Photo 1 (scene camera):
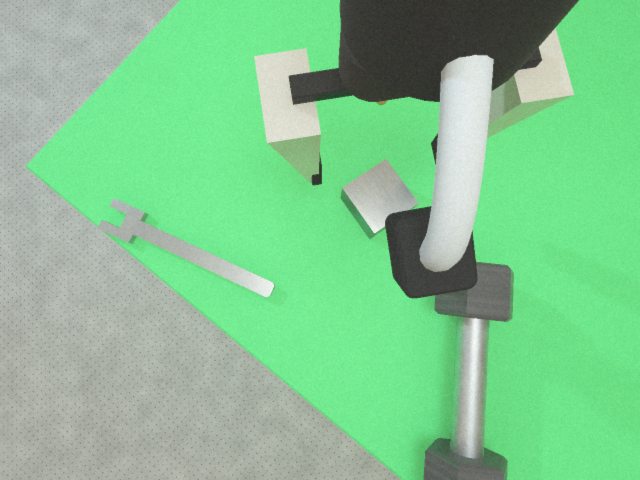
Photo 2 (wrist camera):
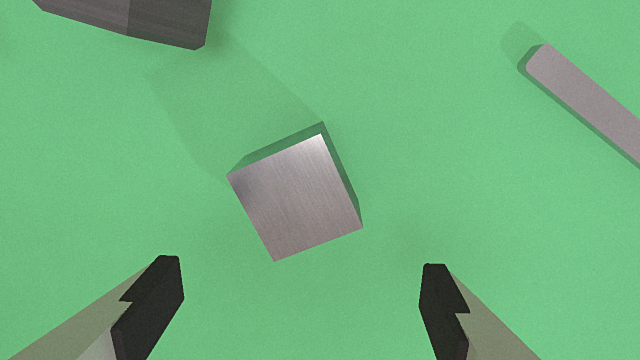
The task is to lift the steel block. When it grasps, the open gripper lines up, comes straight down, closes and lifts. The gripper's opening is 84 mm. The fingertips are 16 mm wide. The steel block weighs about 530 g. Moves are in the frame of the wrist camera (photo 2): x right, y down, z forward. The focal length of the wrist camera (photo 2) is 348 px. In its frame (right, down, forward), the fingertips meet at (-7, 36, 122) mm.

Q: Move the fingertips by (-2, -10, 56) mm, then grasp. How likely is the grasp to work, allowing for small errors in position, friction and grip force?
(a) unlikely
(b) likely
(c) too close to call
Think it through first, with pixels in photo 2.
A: Open fingertips: (221, 227) and (384, 232)
Their height above the table: 12 mm
Way in: clear.
The fingers overlap it by 21 mm from their tips.
They meet a corner or a slope.
That's too steep for friction to hold.
Answer: a

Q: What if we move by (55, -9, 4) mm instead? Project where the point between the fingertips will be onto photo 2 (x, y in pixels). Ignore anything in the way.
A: (451, 253)

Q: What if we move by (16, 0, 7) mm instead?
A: (343, 276)

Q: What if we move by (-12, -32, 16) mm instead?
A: (271, 190)

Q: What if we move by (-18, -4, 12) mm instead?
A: (256, 263)

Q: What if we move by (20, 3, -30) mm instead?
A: (368, 326)

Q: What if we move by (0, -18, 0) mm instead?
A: (299, 229)

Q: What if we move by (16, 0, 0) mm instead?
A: (346, 281)
